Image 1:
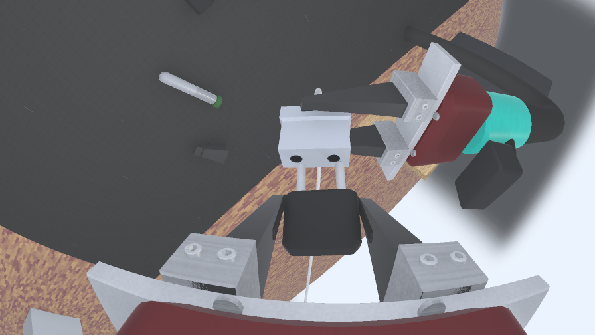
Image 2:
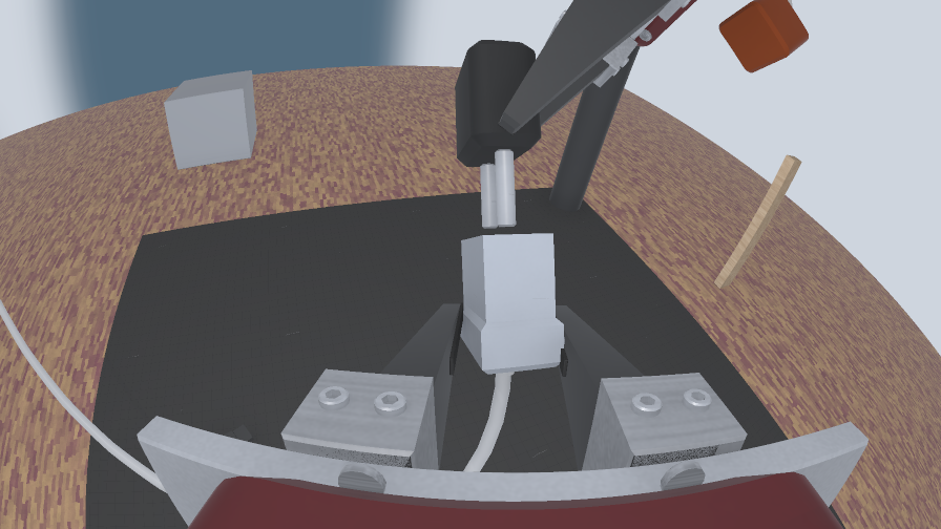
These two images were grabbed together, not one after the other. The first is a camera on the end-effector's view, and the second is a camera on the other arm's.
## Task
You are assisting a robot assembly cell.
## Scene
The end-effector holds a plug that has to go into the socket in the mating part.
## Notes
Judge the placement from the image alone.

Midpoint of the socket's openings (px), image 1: [314, 158]
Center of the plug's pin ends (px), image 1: [320, 164]
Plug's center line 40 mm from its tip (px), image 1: [322, 241]
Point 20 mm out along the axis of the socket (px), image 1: [313, 193]
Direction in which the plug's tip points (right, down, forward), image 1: [0.03, -0.83, 0.56]
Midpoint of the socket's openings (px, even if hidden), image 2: [500, 237]
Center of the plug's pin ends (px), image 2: [497, 227]
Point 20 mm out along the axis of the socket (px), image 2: [497, 162]
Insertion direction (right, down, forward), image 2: [0.04, 1.00, 0.03]
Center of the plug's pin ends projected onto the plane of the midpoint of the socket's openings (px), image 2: [497, 237]
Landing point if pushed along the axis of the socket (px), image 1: [320, 160]
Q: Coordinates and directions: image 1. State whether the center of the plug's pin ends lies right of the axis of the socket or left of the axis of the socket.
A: Right
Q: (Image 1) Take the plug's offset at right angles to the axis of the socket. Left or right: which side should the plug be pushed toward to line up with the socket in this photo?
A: left
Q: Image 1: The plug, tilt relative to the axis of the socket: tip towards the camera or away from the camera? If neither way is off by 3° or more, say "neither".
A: neither
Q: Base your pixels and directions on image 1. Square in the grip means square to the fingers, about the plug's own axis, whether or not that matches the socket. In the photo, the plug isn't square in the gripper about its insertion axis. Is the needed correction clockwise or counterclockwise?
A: Clockwise
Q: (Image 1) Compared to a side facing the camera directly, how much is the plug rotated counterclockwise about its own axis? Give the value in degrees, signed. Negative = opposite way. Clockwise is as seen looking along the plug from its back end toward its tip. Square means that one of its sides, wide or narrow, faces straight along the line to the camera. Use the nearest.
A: +1.3
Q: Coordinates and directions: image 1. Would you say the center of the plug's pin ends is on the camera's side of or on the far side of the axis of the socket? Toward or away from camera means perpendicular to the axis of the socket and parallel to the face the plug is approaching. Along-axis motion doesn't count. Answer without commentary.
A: Far side
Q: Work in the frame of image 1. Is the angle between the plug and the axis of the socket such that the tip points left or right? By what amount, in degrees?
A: Left, 2.5°
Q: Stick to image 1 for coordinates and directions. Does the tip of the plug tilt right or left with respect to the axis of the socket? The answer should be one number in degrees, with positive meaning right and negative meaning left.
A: -2.5
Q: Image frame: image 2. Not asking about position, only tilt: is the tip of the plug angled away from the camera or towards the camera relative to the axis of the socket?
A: Away
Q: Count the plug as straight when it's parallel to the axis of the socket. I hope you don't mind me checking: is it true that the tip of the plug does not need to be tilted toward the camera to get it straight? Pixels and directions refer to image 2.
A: No
